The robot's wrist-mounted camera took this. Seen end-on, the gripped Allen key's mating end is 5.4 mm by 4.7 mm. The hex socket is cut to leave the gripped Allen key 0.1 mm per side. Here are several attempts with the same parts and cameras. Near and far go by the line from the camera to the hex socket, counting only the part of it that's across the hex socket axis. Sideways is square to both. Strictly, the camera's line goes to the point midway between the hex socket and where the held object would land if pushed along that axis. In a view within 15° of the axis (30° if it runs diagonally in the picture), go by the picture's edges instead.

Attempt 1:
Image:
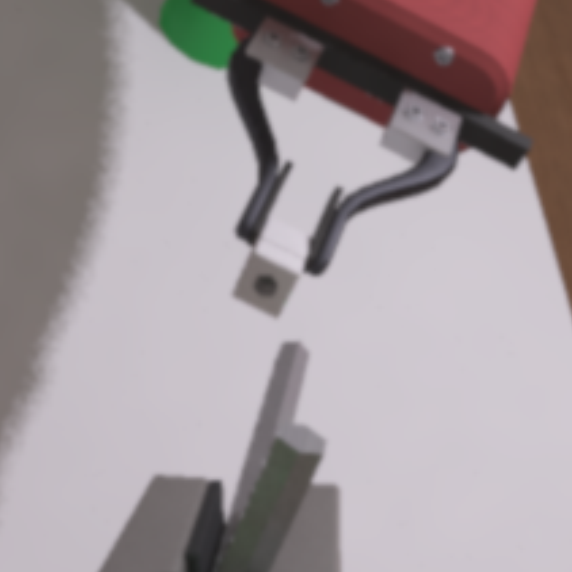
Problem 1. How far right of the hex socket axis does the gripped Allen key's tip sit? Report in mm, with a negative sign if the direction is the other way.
8.5
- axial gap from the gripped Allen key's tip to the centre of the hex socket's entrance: 60.1 mm

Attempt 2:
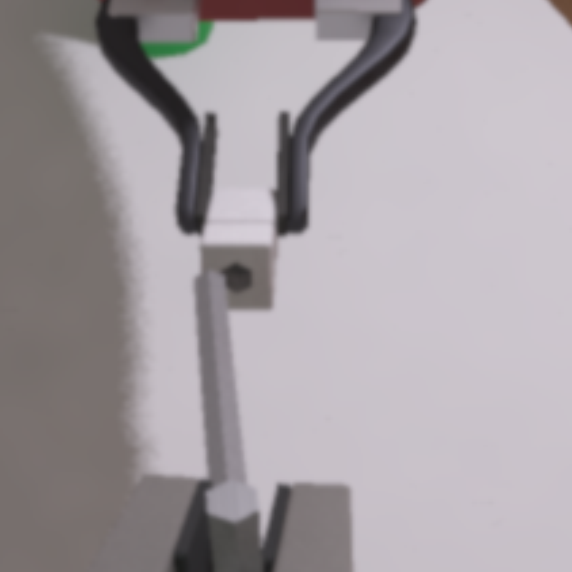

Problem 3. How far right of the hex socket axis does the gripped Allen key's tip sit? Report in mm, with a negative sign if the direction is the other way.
-4.1

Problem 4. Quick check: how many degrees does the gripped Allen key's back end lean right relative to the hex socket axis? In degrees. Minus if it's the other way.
9

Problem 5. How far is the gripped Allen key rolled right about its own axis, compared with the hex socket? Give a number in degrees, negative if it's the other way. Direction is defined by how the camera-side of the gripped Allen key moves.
0
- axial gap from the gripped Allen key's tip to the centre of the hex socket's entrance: 6.4 mm

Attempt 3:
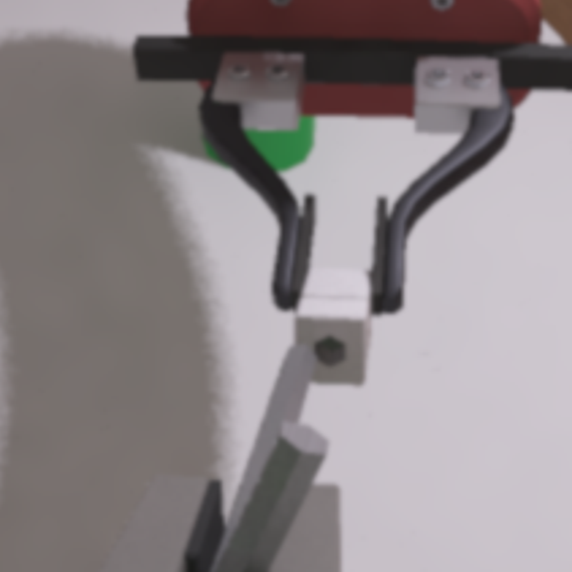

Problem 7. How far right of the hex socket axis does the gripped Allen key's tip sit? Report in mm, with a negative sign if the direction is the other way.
-4.3

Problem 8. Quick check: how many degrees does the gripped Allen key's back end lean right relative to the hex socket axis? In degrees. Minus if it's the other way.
-1

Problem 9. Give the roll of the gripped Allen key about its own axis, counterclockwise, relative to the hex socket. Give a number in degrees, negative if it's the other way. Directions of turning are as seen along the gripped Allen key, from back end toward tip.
-23
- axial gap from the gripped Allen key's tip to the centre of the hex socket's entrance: 2.3 mm

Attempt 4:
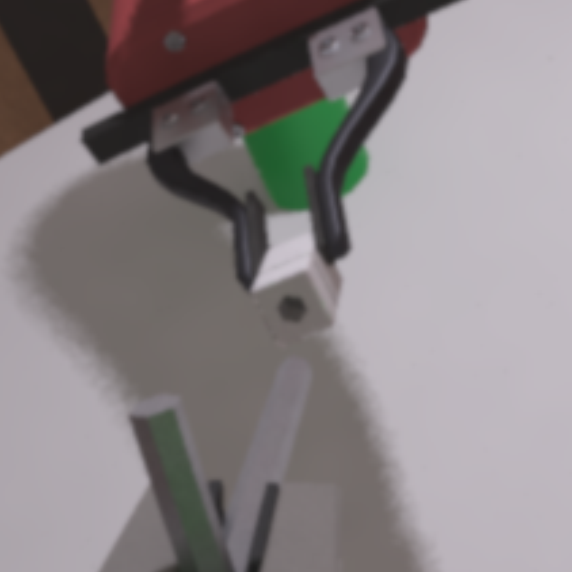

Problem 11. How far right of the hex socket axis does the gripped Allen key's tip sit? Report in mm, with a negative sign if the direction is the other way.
3.5

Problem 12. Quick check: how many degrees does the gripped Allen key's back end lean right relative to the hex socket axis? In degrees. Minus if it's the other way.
-1

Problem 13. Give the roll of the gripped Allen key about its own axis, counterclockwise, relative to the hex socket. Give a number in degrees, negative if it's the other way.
-12
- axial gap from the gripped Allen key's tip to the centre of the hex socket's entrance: 23.9 mm

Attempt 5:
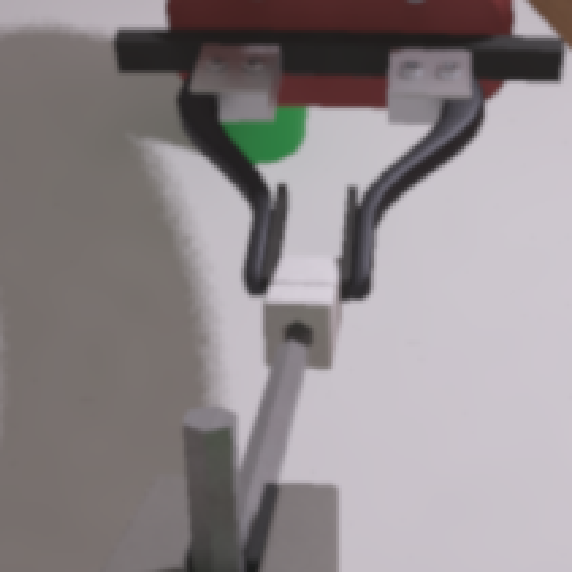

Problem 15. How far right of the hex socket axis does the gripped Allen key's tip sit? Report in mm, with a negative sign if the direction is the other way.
0.0

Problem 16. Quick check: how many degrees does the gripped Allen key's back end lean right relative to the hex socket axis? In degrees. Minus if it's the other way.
0

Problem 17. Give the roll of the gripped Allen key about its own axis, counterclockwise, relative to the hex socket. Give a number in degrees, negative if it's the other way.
0
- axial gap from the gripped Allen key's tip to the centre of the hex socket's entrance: 7.3 mm

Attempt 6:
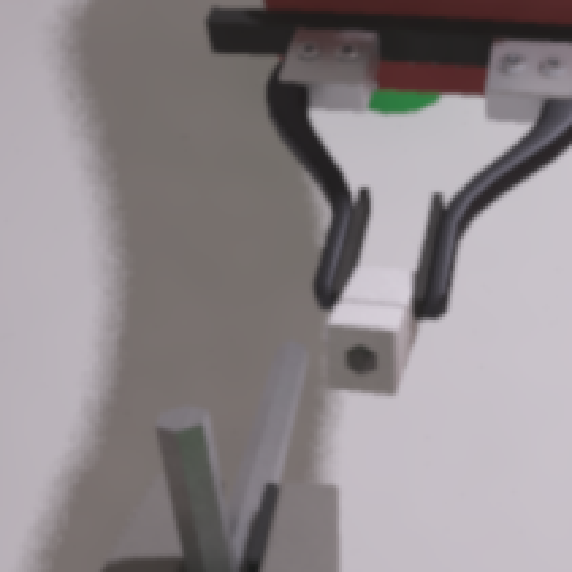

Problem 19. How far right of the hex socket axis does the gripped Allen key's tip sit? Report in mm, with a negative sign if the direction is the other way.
-9.9

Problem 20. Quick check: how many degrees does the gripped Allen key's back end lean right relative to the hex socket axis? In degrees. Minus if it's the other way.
6

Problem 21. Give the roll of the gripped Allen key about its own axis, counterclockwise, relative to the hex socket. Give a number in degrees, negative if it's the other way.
7
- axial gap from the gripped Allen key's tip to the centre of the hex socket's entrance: 0.5 mm

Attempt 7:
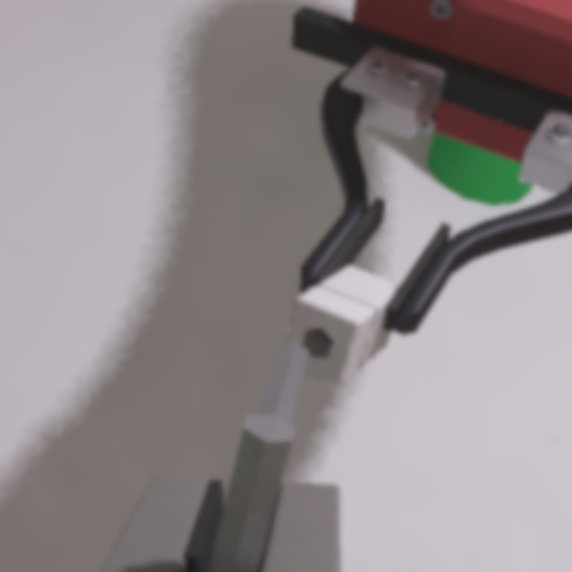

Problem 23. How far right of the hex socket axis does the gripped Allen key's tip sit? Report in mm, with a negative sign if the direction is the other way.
-2.3

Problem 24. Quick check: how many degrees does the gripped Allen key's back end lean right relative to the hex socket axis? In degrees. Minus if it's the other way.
18

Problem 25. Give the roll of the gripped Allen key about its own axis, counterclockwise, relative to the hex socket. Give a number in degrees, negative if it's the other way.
0
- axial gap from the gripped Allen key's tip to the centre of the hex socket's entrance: 4.7 mm

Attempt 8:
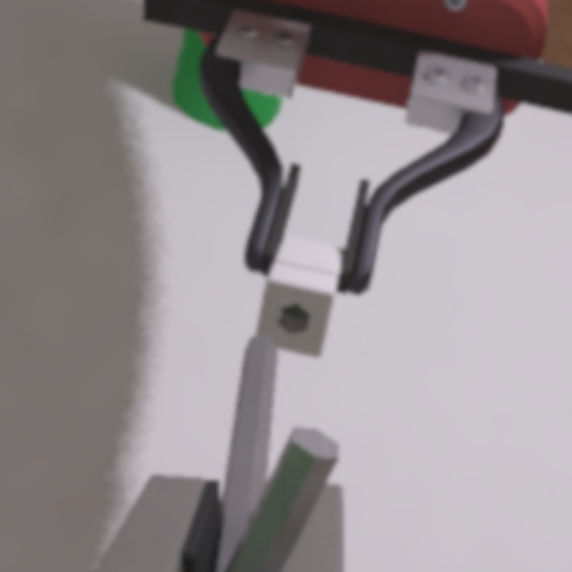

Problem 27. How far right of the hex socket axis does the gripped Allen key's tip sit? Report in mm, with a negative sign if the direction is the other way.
-3.5

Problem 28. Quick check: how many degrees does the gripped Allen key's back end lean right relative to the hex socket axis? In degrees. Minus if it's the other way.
5

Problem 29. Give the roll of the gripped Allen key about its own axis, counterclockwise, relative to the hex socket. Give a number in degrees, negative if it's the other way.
-12
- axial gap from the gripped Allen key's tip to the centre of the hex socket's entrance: 7.6 mm
